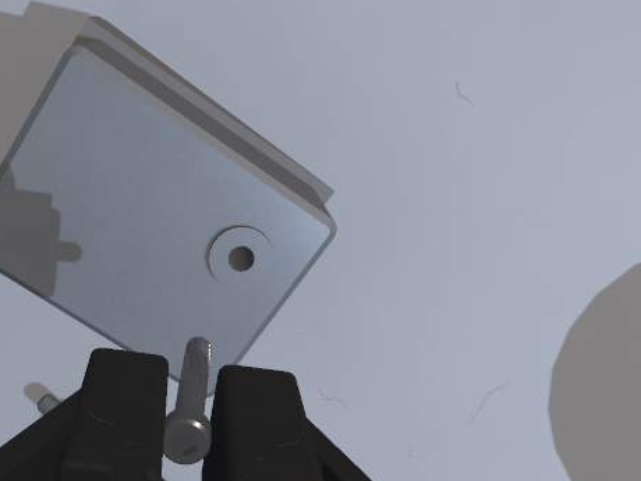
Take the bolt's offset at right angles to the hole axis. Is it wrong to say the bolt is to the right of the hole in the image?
Yes
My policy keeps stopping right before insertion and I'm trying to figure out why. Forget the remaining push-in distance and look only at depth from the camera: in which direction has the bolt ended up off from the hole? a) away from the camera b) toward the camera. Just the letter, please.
a
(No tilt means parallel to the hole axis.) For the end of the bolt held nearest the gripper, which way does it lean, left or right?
left
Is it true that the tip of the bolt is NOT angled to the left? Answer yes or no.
yes
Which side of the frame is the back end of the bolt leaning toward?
Left
